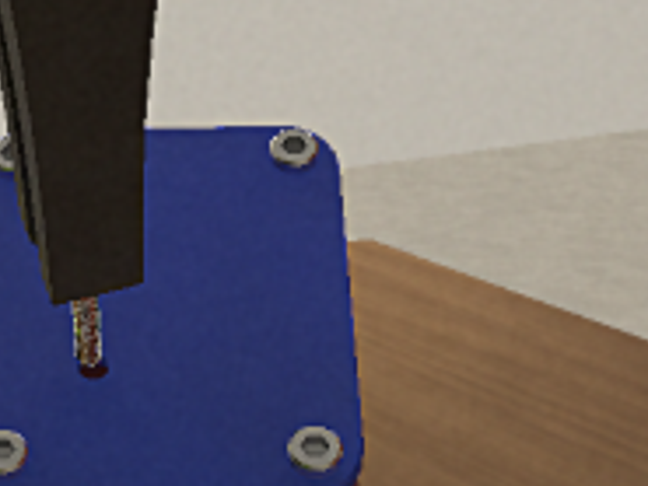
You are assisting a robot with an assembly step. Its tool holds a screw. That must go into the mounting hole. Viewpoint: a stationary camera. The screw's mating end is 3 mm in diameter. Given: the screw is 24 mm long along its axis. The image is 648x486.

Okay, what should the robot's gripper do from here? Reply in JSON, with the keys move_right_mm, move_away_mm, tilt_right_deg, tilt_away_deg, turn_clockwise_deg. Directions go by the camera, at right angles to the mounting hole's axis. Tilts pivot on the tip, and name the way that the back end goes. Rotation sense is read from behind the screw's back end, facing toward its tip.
{"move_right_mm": 0.4, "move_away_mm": -0.5, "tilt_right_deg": -1, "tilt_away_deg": 3, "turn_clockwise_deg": 0}
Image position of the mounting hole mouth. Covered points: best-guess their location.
[93, 366]
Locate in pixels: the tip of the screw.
[88, 356]
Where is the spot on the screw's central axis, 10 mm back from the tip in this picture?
[85, 305]
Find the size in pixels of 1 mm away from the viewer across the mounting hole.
7.0
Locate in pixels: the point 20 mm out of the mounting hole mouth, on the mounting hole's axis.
[84, 256]
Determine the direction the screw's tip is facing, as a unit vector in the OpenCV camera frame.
[0.09, 0.68, 0.72]
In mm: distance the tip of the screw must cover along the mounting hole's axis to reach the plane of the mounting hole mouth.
1.4 mm
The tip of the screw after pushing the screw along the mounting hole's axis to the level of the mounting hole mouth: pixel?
[89, 363]
